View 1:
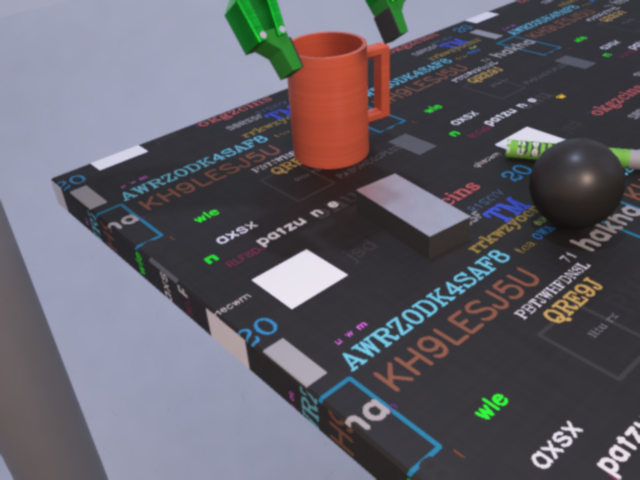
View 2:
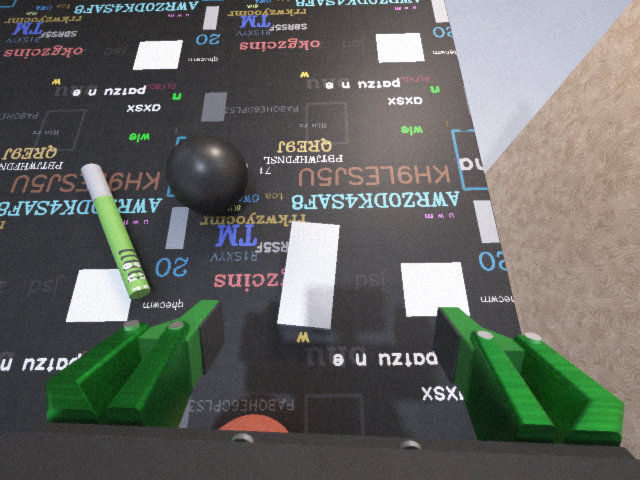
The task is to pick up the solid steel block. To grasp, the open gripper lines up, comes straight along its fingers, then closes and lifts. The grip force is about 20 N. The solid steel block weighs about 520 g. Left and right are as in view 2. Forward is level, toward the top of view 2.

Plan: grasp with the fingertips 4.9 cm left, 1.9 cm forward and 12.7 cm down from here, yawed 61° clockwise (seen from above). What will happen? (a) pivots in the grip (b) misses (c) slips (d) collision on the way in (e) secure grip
d
